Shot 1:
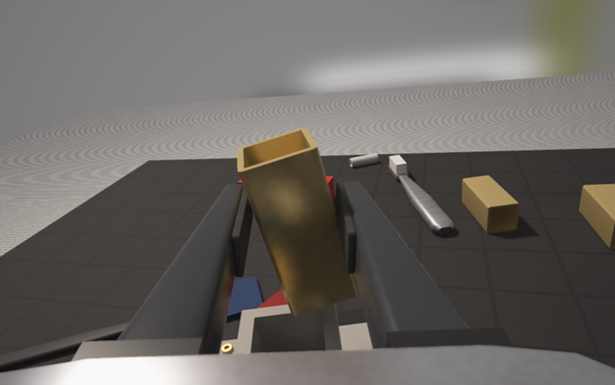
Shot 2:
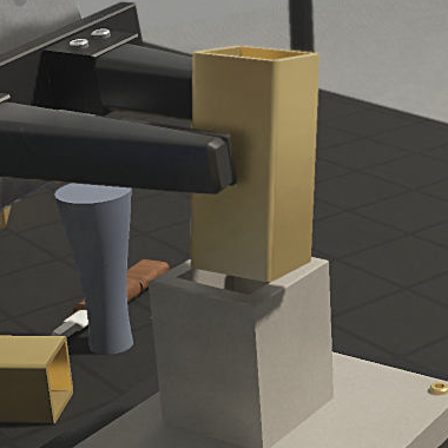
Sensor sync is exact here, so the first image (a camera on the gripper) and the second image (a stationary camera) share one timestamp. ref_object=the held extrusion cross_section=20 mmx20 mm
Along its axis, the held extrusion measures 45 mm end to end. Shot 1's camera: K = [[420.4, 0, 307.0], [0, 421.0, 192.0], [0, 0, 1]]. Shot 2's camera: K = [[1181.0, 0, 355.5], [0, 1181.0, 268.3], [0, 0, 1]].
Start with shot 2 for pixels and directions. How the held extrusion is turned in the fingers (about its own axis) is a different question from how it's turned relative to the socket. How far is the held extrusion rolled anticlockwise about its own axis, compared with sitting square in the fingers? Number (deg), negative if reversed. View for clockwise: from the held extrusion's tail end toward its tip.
7
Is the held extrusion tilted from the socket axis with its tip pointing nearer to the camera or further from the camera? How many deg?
6° nearer
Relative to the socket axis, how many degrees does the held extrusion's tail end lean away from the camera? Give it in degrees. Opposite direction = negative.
6
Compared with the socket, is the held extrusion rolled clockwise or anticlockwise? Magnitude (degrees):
7° anticlockwise
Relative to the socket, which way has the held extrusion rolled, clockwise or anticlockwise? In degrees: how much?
7° anticlockwise
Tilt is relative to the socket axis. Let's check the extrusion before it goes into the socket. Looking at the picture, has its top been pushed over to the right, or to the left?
Right
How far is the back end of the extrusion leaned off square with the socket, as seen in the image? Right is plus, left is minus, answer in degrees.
5°
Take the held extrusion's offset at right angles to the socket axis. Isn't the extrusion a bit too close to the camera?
Yes
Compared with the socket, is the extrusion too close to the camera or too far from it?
Too close
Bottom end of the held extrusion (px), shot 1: (319, 285)
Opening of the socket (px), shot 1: (287, 338)
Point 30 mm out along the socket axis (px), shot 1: (269, 250)
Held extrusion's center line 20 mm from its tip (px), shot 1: (301, 230)
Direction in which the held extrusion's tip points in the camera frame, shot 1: [0.27, 0.87, 0.41]
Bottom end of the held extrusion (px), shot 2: (251, 263)
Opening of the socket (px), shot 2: (239, 270)
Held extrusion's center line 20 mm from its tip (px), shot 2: (254, 173)
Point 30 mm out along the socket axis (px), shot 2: (231, 145)
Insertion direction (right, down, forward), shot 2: [0.03, 0.92, 0.39]
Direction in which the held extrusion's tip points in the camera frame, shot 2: [-0.05, 0.96, 0.28]
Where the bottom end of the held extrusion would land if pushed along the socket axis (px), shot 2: (253, 296)
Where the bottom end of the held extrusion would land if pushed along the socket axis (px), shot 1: (322, 305)
